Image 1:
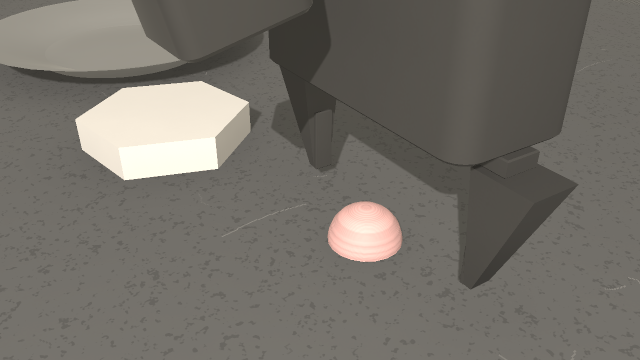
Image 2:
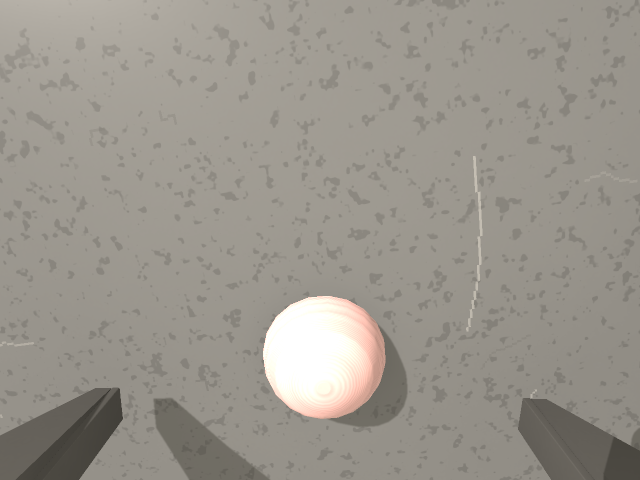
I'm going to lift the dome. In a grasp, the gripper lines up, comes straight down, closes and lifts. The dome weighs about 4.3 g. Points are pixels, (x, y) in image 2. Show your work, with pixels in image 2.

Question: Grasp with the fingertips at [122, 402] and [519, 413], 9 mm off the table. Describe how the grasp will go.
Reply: Way in: clear.
The fingers overlap it by 6 mm from their tips.
They meet a corner or a slope.
That's too steep for friction to hold.
Answer: It slips out of the fingers as they lift.
